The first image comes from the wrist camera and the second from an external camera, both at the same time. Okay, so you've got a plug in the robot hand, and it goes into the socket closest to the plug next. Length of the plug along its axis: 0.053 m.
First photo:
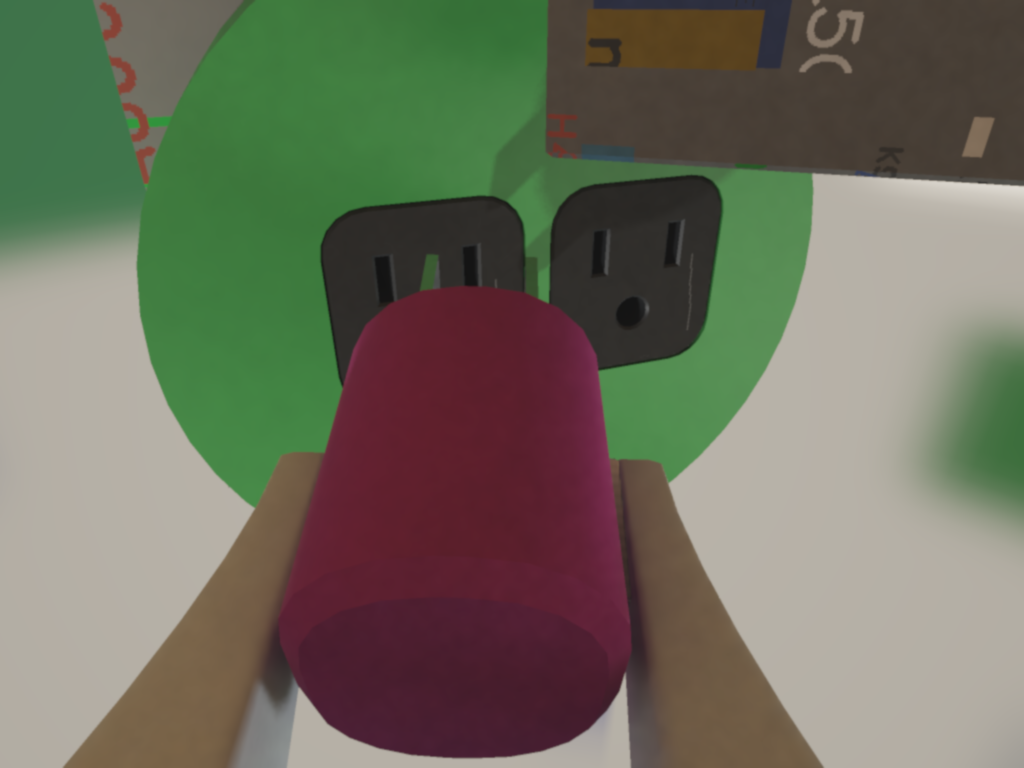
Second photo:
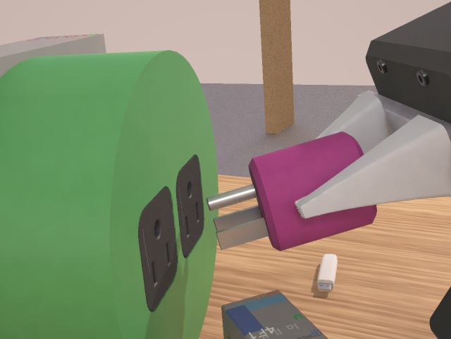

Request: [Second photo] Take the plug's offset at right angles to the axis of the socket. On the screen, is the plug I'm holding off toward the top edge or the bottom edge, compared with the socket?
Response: bottom
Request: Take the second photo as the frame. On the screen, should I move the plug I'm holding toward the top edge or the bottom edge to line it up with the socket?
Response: top
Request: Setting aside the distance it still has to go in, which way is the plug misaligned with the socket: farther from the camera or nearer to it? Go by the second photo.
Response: Nearer
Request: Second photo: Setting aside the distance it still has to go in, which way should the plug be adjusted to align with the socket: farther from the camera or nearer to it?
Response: Farther
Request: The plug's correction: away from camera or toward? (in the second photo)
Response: Away from the camera.
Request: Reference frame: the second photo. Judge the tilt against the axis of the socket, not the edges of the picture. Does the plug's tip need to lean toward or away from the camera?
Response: It needs to lean away from the camera.
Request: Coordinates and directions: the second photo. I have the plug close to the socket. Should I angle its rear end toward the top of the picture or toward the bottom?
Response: Bottom
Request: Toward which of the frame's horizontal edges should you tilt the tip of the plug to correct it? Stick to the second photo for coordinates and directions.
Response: Toward the top edge
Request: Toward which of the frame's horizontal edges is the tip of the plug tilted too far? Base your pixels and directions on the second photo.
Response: Toward the bottom edge
